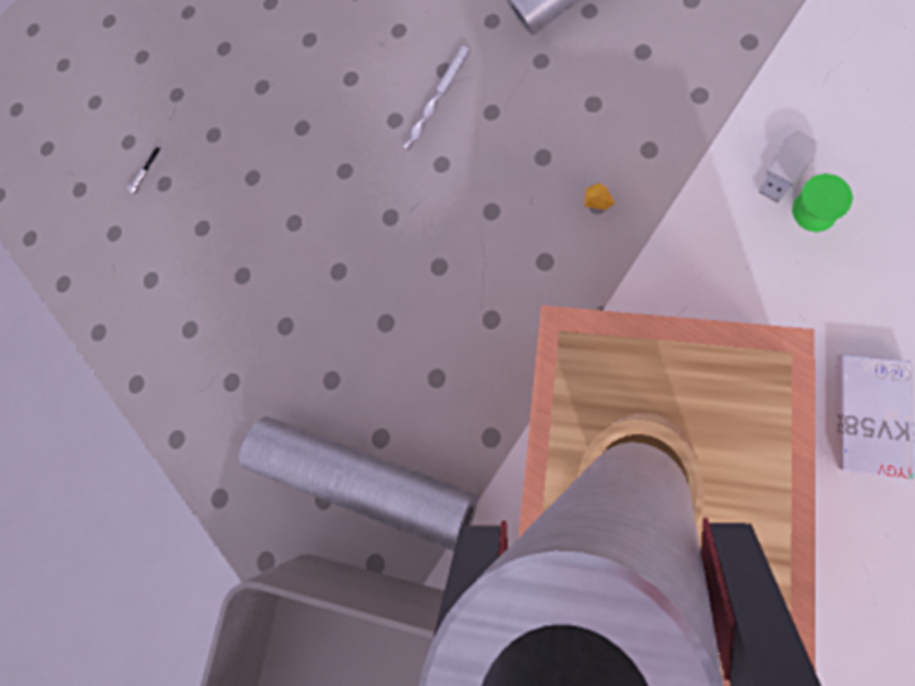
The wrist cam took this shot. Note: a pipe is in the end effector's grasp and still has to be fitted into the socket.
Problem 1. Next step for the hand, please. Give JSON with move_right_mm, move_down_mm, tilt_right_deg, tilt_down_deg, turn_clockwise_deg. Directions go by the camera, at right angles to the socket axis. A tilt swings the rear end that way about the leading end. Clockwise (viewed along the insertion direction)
{"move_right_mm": 0.0, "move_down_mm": -0.1, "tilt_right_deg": 0, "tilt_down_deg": 0, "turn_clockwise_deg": 0}
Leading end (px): [635, 501]
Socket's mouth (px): [640, 485]
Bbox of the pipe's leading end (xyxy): [581, 442, 691, 562]
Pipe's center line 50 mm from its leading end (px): [622, 544]
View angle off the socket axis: 8 degrees
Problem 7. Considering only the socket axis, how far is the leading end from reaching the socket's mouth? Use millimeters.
Can't tell exactly when looking along the axis: roughly 13 to 36 mm. A look from the side would help.
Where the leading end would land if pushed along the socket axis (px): [640, 486]
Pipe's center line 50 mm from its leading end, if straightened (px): [623, 544]
